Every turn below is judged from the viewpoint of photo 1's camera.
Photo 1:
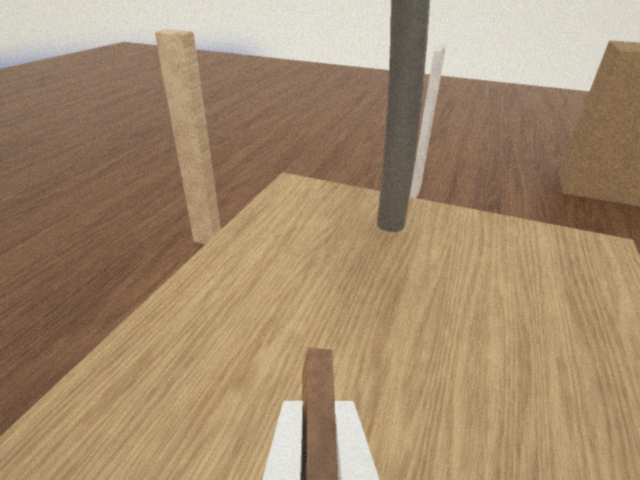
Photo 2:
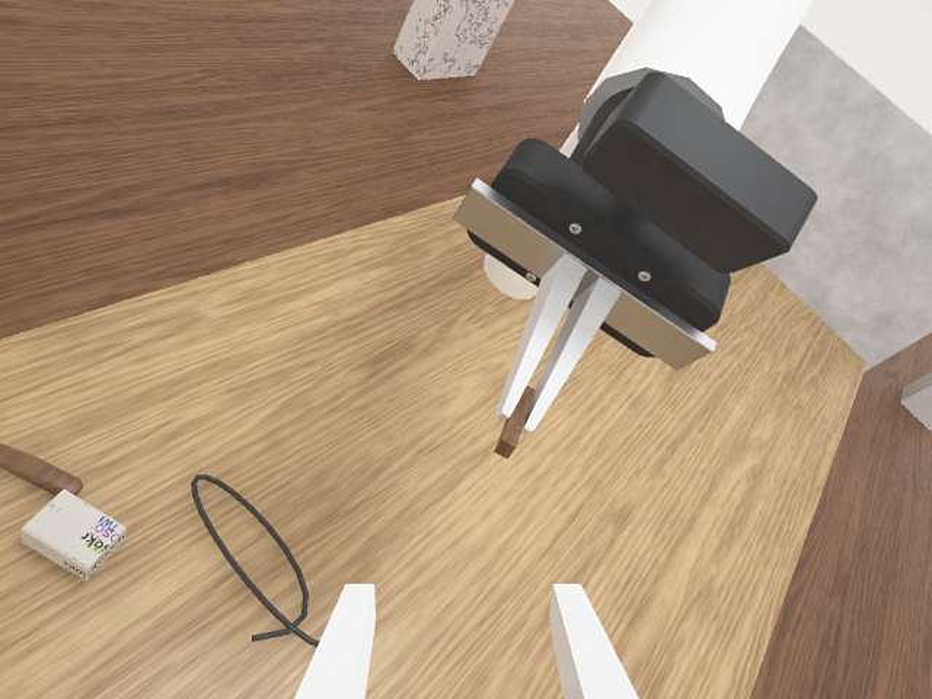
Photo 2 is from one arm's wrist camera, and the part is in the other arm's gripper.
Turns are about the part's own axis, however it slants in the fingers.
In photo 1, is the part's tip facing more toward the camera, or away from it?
away
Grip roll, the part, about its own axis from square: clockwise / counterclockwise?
clockwise
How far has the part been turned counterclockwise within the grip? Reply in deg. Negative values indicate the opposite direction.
-9
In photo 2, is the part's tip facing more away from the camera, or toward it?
toward
